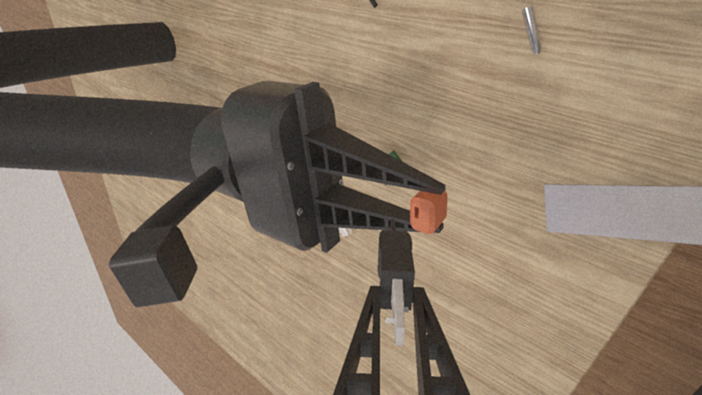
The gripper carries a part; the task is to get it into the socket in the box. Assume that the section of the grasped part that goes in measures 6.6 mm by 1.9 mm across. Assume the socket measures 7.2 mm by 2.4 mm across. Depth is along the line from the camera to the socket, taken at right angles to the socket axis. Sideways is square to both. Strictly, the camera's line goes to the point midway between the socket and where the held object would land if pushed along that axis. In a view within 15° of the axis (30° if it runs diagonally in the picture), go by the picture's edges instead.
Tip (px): (392, 224)
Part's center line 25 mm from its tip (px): (394, 253)
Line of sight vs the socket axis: 43°
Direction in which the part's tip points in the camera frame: [0.05, -0.40, 0.92]
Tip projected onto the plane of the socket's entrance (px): (421, 195)
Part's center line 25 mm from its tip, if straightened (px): (361, 255)
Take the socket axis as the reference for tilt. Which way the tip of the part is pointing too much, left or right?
It points too much to the left.
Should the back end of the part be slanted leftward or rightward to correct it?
It should be slanted leftward.
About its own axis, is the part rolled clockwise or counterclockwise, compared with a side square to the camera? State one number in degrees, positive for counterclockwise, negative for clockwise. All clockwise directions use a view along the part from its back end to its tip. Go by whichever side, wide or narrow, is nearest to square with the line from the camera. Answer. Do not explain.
-7
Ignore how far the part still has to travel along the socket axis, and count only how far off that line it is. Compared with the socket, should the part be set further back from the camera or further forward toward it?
Further back
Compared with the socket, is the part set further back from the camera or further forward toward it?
Further forward
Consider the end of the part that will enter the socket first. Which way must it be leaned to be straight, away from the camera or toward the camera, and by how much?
Toward the camera, 27°
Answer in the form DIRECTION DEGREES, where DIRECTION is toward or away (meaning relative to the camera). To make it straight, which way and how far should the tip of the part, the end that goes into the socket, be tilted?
toward 27
